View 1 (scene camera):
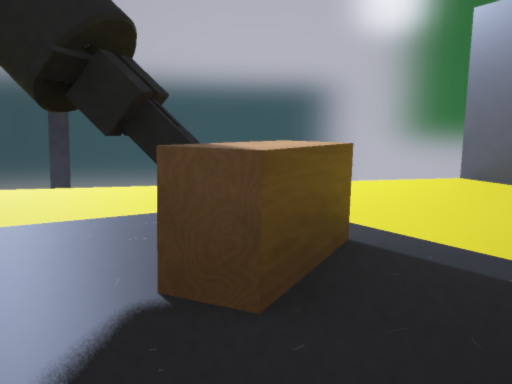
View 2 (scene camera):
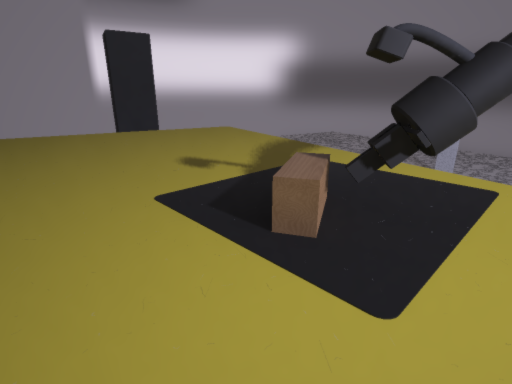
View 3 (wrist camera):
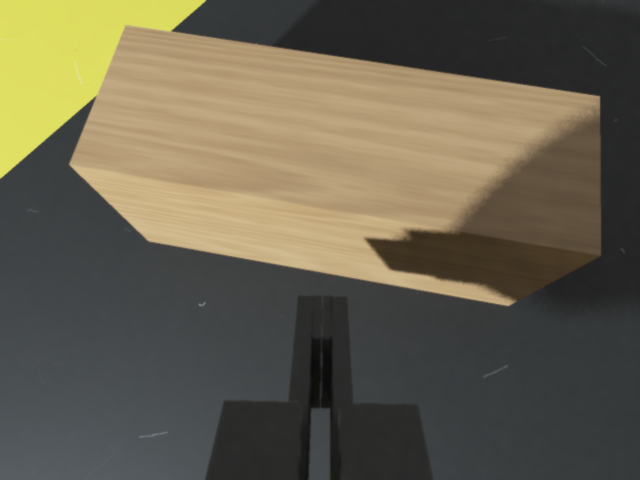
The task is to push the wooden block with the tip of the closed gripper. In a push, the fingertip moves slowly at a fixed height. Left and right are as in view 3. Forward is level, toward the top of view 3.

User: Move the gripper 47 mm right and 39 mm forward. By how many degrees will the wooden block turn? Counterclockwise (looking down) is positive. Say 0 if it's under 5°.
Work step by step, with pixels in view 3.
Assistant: The push goes from (322, 330) to (483, 196).
In view 3, it goes mostly right.
The center of mass is at (337, 180). Projected to the push's height, it's at (339, 149).
The push's line passes below the center of mass.
Pushing right, below the center of mass, turns it counterclockwise.
Answer: 18
